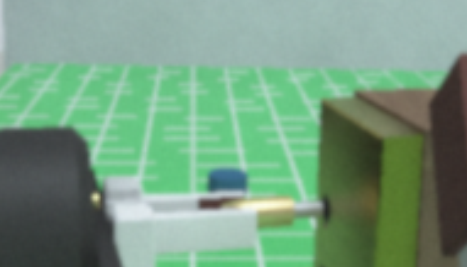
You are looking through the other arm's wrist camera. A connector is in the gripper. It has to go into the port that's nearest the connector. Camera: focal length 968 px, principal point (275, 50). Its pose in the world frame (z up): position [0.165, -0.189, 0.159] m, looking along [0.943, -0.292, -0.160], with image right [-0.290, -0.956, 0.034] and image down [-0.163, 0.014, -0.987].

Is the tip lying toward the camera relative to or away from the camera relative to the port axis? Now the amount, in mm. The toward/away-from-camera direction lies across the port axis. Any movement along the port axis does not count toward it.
Hard to tell from this view: probably between 3 mm toward and 7 mm away. I'd look again from closer, or from another side.
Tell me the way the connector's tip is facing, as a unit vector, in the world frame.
[0.00, -1.00, 0.00]
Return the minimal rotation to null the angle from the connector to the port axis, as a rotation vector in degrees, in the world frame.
[0, 0, 0]
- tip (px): (322, 208)
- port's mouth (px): (326, 208)
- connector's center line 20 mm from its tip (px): (262, 212)
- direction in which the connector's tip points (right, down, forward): [0.96, -0.01, 0.29]
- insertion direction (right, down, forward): [0.96, -0.01, 0.29]
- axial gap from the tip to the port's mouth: 1 mm
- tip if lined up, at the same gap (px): (322, 208)
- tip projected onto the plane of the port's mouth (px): (326, 208)
